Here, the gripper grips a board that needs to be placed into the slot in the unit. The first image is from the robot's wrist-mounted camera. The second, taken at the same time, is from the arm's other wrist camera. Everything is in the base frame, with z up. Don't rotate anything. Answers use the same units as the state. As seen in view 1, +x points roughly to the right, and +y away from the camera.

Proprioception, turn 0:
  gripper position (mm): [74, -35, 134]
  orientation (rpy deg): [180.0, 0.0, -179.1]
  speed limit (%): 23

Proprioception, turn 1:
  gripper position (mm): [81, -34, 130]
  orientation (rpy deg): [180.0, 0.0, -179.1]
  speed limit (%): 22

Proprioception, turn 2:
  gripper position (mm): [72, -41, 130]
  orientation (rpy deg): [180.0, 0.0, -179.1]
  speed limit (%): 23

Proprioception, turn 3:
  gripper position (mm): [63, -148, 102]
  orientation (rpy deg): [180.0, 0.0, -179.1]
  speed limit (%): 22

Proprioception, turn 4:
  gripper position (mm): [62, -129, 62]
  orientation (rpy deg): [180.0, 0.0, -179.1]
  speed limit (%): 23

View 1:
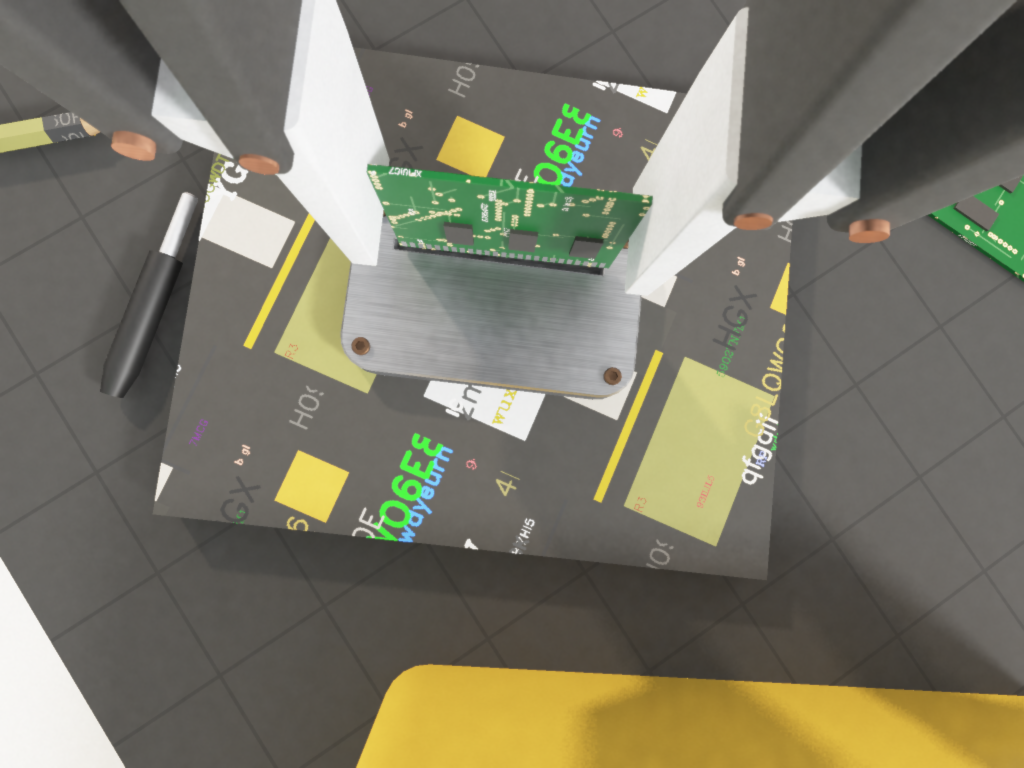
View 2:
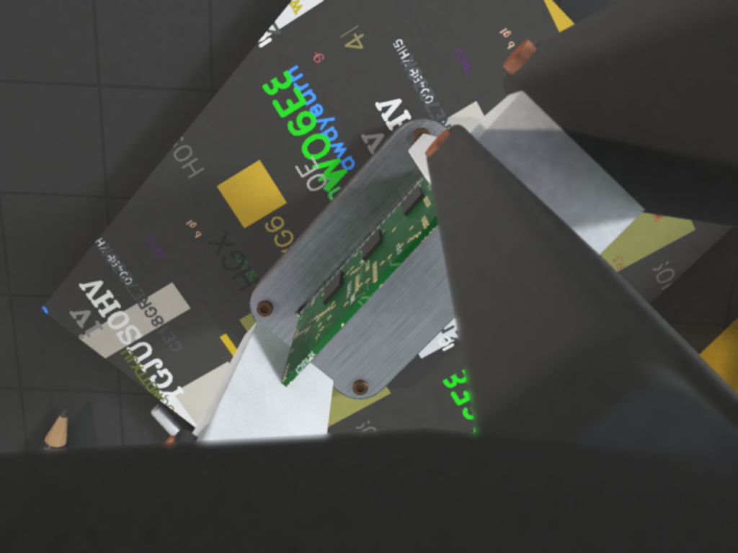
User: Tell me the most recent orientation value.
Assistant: [180.0, 0.0, -179.1]
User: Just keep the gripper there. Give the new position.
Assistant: [62, -129, 62]
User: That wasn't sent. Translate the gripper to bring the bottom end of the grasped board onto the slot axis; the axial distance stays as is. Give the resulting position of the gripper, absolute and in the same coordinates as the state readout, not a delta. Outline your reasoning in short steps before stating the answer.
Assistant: Now at [62, -129, 62]
Move by [-1, 0, 0]
x: 62 - 1 = 61
y: -129 + 0 = -129
z: 62 + 0 = 62
Answer: [61, -129, 62]
